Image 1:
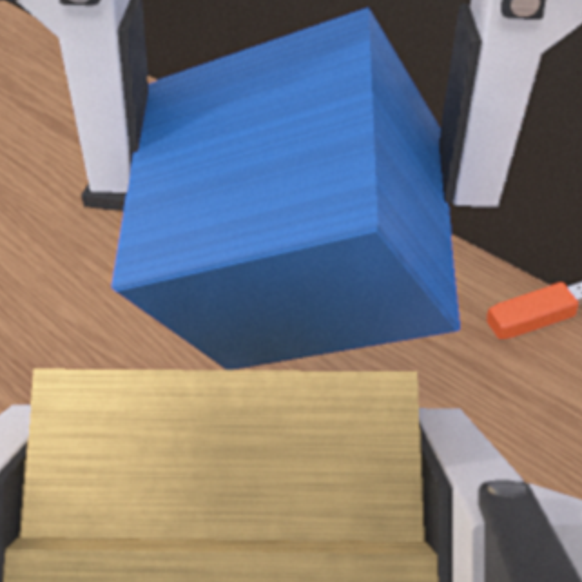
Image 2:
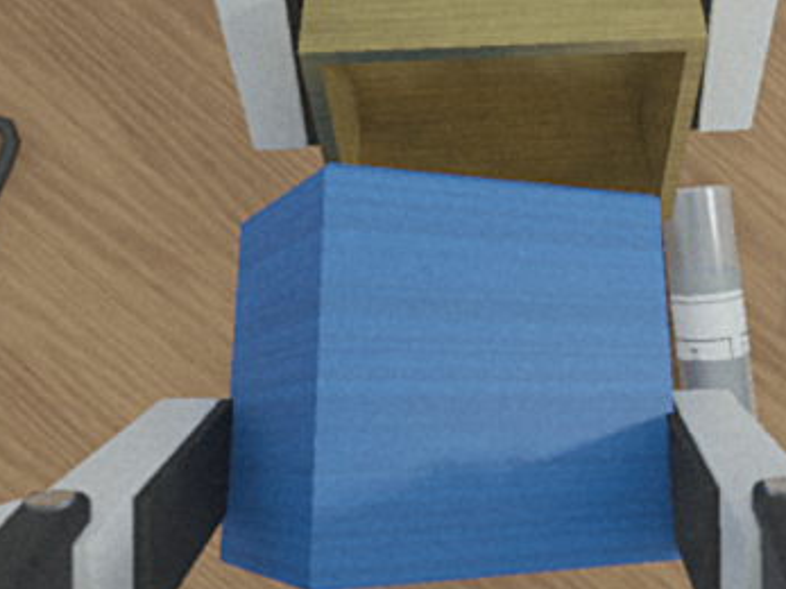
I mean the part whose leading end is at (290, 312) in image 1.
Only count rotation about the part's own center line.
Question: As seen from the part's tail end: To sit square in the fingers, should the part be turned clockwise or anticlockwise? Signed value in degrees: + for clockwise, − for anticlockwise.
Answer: -28
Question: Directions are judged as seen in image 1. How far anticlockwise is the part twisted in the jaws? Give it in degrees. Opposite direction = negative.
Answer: 28
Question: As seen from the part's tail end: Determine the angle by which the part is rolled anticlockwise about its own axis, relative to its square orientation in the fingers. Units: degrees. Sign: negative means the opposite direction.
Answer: -28
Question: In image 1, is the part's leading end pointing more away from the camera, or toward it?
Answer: toward
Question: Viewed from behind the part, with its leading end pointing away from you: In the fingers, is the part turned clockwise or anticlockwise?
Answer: clockwise
